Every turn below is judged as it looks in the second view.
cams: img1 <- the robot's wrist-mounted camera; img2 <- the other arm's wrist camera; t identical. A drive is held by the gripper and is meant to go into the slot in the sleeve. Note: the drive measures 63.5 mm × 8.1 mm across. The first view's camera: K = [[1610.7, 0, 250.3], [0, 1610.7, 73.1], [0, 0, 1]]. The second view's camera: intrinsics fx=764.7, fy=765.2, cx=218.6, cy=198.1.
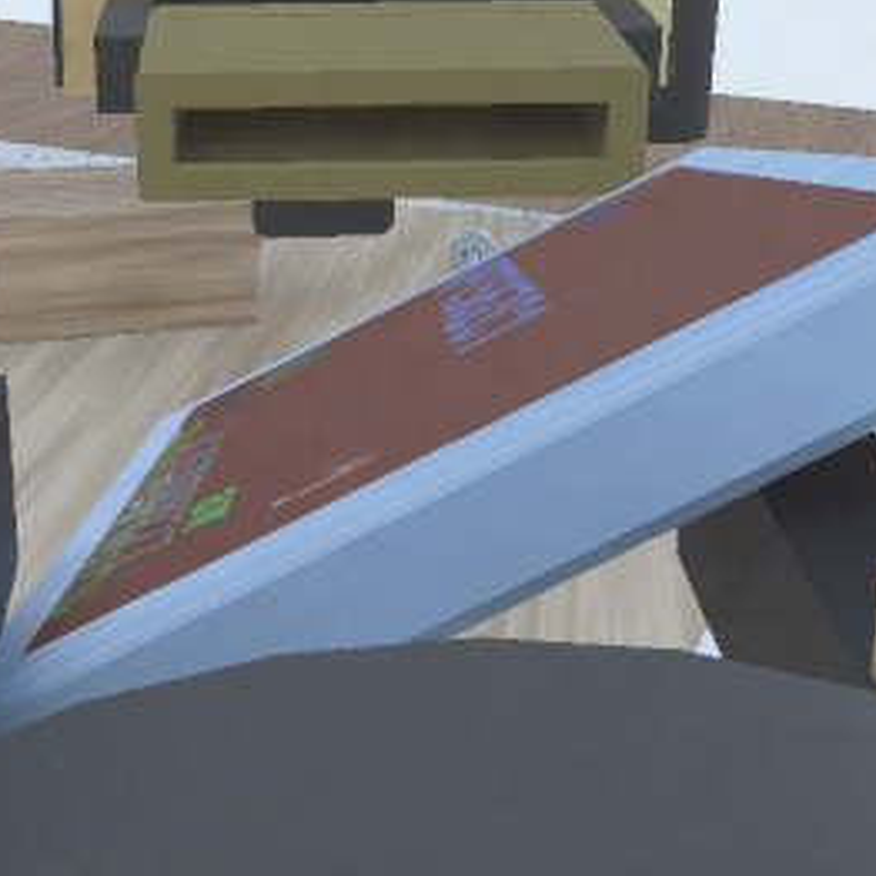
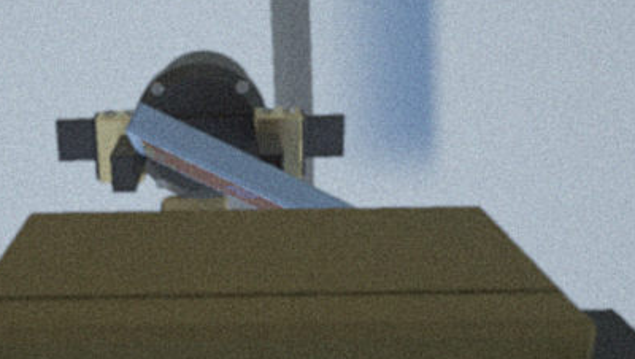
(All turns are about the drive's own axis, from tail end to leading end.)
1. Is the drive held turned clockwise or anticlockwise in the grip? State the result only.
clockwise
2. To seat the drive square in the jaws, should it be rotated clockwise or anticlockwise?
anticlockwise
